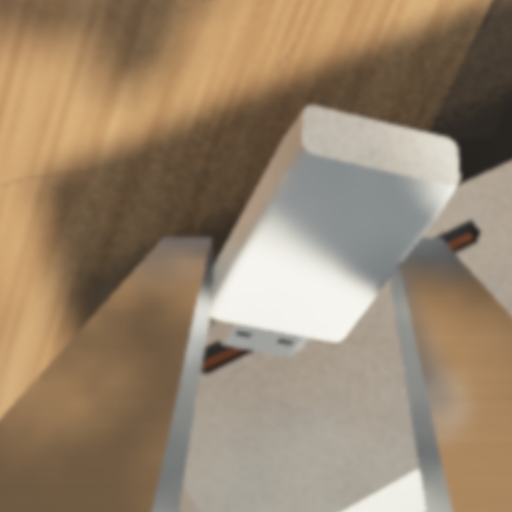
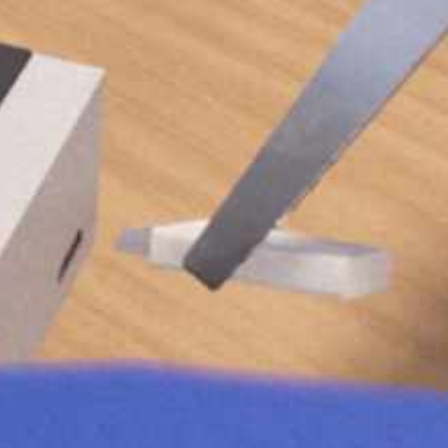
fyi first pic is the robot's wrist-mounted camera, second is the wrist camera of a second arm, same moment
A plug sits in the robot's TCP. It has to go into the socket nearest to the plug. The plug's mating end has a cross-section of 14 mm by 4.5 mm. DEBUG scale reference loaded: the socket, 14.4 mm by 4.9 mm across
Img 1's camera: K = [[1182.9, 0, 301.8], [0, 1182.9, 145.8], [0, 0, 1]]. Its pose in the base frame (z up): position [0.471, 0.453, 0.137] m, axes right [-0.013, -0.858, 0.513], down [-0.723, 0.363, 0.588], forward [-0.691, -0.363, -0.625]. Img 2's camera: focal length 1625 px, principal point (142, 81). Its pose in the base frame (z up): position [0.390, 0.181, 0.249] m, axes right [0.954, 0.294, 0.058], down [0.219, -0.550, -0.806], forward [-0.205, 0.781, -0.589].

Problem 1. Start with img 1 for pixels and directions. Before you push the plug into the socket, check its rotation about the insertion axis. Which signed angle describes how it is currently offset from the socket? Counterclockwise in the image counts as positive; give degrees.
-31°
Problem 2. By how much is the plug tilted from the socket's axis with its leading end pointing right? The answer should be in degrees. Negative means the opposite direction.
-19
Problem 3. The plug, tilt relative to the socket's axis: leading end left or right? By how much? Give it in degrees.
left, 19 degrees
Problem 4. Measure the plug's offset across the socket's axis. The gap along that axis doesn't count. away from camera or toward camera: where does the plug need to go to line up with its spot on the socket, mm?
away from camera, 8.1 mm
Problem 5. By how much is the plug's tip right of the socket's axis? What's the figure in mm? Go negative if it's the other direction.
+4.3
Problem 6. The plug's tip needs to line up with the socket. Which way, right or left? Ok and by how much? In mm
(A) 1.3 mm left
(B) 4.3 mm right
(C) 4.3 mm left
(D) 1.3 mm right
C
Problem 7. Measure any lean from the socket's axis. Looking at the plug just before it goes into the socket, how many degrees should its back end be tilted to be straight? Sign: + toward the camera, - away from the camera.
-11°
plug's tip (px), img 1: (256, 337)
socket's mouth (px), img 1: (228, 349)
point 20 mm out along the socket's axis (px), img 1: (220, 266)
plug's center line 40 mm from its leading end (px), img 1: (355, 185)
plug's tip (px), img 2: (136, 236)
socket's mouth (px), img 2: (70, 253)
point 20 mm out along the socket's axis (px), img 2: (168, 278)
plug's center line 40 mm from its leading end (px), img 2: (325, 267)
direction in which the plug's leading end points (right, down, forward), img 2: [-0.84, -0.09, 0.54]
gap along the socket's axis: 13.1 mm
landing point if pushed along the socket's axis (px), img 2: (71, 219)
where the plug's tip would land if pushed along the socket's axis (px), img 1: (259, 390)
